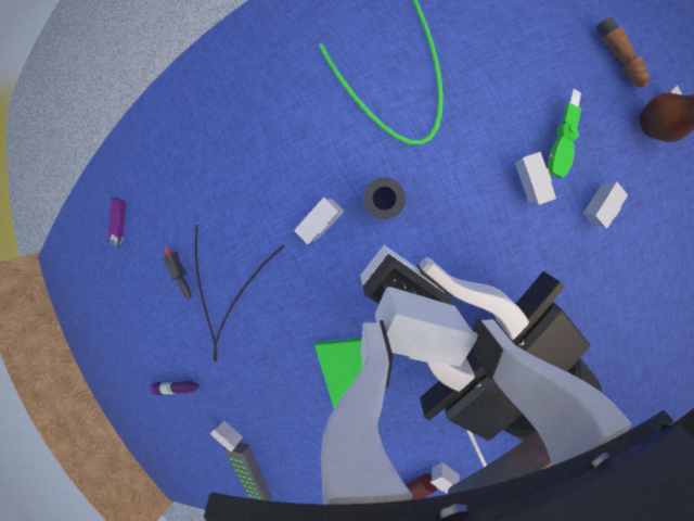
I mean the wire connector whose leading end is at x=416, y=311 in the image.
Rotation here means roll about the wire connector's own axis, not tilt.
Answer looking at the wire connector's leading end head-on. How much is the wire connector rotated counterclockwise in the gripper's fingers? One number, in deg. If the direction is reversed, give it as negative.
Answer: 16.6
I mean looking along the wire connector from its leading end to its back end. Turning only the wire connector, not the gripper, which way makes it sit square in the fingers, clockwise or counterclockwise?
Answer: clockwise
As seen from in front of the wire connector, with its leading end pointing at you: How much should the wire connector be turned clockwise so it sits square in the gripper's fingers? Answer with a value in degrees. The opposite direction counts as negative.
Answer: 16.6
